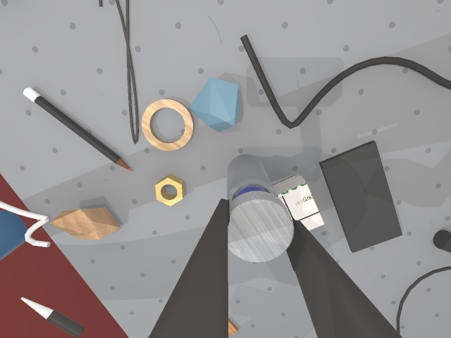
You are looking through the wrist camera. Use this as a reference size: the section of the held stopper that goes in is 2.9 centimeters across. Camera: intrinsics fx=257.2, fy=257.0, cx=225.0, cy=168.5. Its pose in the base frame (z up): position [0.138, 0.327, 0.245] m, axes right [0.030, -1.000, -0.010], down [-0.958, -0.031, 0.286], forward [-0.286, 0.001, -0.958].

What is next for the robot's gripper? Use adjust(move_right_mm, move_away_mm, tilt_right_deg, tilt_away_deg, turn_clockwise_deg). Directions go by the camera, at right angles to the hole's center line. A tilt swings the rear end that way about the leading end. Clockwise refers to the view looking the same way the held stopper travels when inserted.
adjust(0.1, -0.2, 0, 0, 0)
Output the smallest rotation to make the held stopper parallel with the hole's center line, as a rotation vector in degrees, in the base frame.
[0, 0, 0]
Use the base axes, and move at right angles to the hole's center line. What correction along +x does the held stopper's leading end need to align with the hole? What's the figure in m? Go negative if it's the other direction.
0.0002
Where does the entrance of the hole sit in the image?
x=252, y=203
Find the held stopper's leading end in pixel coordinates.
x=252, y=203
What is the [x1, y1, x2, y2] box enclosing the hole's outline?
[231, 183, 272, 221]
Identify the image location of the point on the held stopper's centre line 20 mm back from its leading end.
x=255, y=216
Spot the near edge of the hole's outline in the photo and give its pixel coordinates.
x=248, y=184
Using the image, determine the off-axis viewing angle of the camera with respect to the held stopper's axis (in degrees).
25
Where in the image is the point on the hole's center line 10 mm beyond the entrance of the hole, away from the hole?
x=253, y=209
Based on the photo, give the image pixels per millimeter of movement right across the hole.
1.4
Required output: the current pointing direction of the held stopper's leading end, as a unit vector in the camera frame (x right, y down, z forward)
[0.01, -0.29, 0.96]
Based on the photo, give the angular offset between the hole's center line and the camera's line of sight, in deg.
25
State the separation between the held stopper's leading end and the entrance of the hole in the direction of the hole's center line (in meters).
0.0002
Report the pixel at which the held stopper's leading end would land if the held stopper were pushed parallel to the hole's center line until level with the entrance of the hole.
x=252, y=203
